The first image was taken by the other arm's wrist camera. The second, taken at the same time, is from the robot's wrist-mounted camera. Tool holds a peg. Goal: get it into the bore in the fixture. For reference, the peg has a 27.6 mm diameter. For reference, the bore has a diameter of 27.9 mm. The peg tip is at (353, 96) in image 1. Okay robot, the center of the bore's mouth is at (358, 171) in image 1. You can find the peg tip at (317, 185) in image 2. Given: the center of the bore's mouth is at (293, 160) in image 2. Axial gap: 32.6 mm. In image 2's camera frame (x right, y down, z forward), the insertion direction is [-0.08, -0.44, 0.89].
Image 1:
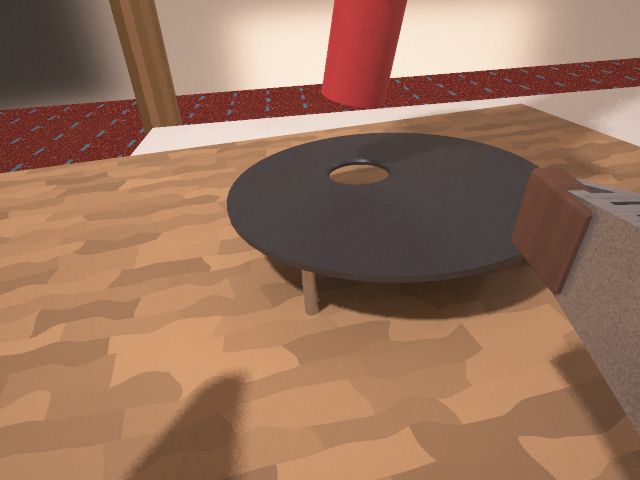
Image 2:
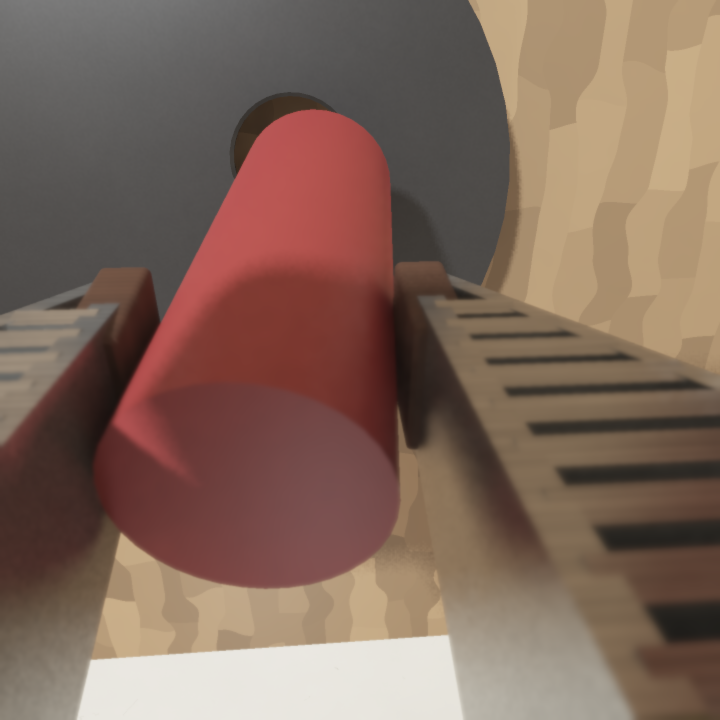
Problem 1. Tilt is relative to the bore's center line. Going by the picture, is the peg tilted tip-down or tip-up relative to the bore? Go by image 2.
tip-up
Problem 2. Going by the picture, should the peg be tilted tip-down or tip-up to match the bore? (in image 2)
tip-down
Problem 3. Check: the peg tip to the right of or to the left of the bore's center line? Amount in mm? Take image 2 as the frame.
Right, 5 mm
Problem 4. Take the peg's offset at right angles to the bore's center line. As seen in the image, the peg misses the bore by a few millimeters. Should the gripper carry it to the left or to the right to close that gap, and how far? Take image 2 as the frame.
To the left, 5 mm
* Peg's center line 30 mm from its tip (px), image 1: (366, 20)
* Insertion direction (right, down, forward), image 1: [0.06, 0.85, 0.52]
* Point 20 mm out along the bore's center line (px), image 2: (291, 175)
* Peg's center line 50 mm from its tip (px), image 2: (284, 334)
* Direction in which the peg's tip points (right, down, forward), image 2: [0.03, -0.60, 0.80]
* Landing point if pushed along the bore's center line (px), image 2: (315, 158)
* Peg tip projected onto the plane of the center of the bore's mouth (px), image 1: (354, 167)
